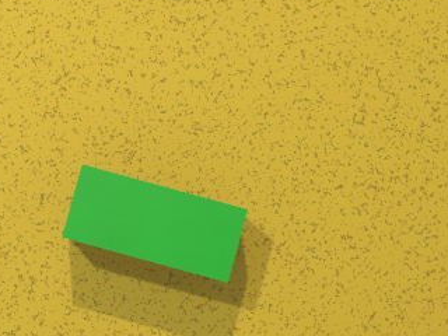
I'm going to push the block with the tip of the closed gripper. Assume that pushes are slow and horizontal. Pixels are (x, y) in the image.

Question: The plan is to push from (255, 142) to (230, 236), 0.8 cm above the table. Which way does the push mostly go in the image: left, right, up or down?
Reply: down

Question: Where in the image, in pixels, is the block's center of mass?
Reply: (154, 223)

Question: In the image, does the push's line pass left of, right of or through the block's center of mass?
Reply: Right of it

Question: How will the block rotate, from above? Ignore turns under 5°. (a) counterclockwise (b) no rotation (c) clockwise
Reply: c
